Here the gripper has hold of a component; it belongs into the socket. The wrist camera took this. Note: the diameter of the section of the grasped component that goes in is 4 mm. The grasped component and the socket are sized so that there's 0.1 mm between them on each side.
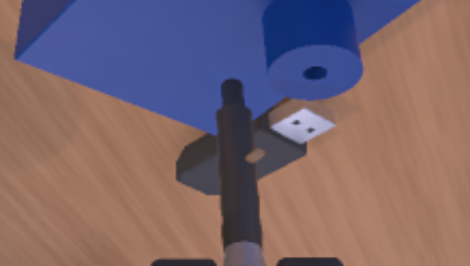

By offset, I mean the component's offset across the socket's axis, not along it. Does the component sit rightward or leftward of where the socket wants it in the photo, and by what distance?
Leftward, 15.1 mm
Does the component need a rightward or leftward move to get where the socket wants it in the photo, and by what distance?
Rightward, 15.1 mm
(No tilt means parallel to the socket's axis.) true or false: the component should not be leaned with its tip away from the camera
true
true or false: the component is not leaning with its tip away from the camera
false
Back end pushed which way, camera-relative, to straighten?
Away from the camera.
